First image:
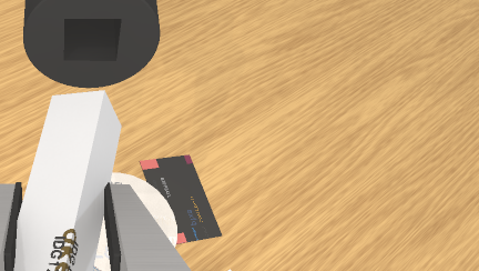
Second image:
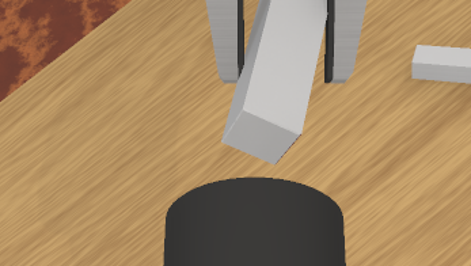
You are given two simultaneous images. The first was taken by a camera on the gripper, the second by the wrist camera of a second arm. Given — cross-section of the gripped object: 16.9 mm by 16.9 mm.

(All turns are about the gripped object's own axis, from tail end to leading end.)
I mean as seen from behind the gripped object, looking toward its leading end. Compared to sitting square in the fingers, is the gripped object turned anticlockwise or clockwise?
anticlockwise
